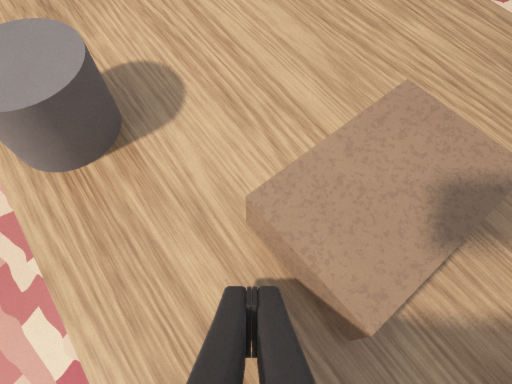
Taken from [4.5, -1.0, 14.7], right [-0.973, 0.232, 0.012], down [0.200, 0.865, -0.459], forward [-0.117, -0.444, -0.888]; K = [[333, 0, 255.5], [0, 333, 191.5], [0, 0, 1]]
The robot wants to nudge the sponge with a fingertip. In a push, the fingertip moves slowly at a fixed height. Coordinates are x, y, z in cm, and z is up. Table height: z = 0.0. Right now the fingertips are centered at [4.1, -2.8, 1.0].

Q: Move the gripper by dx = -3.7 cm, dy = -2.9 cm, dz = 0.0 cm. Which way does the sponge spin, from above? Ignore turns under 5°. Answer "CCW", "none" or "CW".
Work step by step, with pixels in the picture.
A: The push goes from [251, 310] to [318, 224].
In the picture, it goes mostly up.
The center of mass is at [381, 197]. Projected to the push's height, it's at [378, 201].
The push's line passes left of the center of mass.
Pushing up, left of the center of mass, turns it clockwise.
Answer: CW
